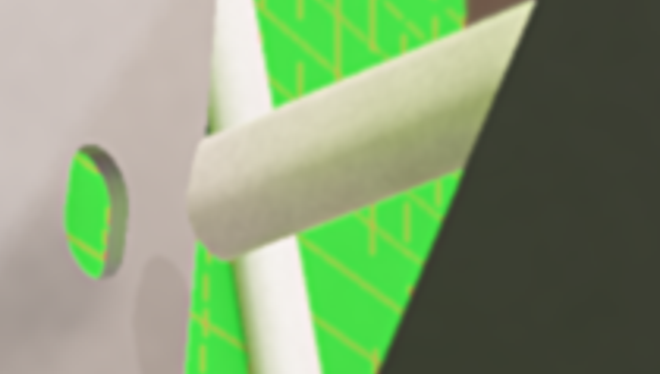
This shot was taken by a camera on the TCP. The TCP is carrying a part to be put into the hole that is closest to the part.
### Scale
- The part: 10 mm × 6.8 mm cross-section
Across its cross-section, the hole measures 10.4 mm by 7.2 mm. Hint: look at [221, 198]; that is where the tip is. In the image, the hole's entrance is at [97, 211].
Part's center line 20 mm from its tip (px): [442, 107]
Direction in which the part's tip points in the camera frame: [-0.85, 0.38, 0.35]
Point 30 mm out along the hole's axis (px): [462, 95]
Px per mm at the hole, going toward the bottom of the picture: 13.8
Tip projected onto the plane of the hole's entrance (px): [139, 223]
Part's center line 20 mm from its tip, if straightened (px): [460, 123]
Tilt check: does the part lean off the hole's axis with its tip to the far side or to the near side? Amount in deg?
Far side, 6°
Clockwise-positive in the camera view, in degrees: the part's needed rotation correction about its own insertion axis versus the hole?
-8°
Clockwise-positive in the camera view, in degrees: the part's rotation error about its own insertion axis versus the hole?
8°
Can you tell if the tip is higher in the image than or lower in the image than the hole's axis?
Lower
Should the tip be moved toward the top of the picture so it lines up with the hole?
Yes
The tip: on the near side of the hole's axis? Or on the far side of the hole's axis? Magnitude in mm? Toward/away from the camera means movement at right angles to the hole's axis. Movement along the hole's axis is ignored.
Far side, 5 mm
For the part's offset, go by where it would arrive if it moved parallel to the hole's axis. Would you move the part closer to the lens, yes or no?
Yes
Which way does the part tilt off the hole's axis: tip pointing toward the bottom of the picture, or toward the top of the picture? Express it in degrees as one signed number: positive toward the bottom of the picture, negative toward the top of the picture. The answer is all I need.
+4
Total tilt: 7°
